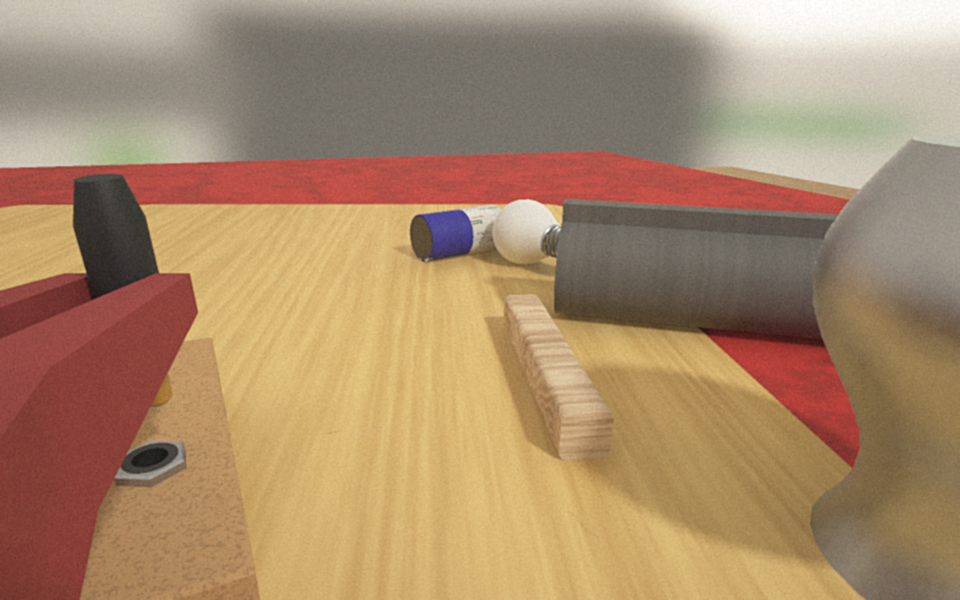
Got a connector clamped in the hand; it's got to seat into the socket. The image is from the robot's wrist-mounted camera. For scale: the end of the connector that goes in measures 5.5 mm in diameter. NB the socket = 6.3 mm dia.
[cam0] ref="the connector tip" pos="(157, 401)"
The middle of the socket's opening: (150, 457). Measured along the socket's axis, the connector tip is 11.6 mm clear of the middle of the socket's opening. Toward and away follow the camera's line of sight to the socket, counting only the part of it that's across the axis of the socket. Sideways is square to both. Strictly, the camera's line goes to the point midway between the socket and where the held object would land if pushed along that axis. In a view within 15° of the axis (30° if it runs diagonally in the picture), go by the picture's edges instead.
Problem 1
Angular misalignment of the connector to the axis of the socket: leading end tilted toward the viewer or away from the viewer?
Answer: Away
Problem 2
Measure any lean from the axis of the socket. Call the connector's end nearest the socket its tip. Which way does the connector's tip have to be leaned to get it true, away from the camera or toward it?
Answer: Toward
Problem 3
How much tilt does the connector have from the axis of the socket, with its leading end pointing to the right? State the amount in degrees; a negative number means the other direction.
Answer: +2
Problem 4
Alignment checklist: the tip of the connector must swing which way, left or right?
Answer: left
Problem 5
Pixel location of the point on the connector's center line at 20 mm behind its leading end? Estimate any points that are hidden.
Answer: (131, 302)
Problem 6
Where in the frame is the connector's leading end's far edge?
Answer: (156, 396)
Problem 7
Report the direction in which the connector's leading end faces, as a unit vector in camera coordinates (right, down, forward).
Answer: [0.00, 0.92, 0.40]
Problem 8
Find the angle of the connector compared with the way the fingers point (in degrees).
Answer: 90
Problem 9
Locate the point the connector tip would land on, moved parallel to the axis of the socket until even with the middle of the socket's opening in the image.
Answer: (168, 453)
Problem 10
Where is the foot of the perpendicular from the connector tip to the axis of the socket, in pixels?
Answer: (138, 404)
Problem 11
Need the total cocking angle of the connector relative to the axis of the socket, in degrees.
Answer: 3
